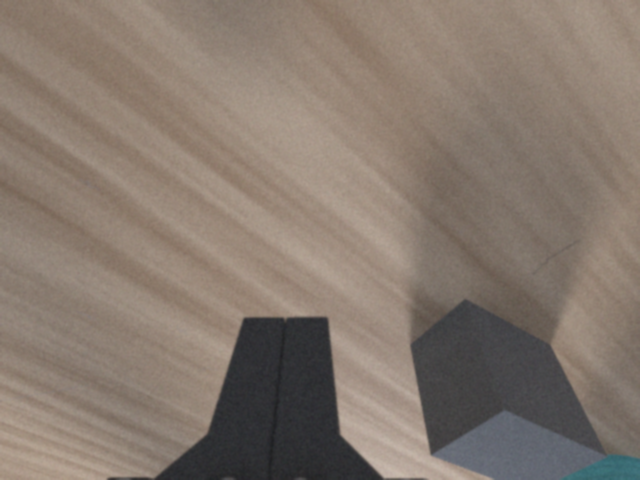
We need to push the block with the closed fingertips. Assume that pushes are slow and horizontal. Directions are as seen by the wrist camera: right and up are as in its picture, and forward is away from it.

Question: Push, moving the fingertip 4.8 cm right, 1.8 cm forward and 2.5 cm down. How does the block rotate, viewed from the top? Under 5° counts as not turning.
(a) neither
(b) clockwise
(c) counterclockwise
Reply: a

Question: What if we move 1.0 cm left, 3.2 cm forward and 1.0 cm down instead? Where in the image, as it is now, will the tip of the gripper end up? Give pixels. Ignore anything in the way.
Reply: (263, 346)

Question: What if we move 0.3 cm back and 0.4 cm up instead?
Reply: (286, 324)

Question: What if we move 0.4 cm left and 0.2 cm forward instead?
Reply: (271, 336)

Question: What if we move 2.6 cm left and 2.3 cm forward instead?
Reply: (198, 318)
